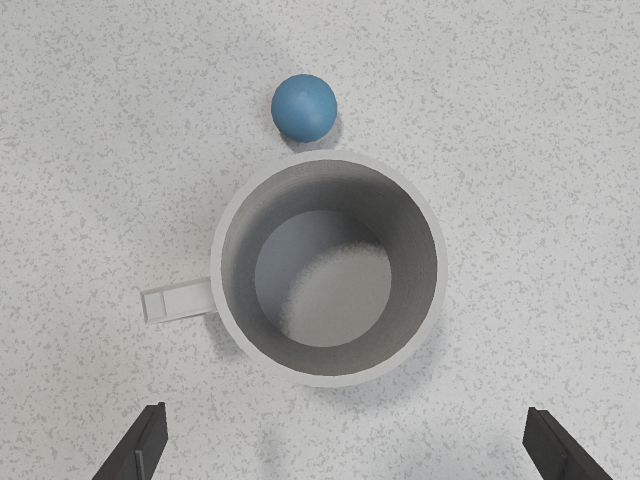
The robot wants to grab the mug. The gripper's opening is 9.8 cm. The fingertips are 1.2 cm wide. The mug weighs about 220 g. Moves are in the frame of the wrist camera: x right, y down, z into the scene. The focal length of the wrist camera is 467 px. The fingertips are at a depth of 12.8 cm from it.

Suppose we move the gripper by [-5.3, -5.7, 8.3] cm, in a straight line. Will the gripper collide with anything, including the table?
Yes.

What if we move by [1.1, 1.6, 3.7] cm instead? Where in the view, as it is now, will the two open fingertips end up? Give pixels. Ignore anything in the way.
[231, 424] and [509, 428]

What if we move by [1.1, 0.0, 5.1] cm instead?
[238, 368] and [493, 371]

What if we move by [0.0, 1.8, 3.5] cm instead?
[199, 434] and [481, 437]

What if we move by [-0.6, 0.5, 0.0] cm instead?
[145, 437] and [503, 441]

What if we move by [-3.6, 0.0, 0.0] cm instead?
[33, 420] and [393, 424]

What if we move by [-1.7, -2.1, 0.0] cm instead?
[105, 343] and [463, 348]
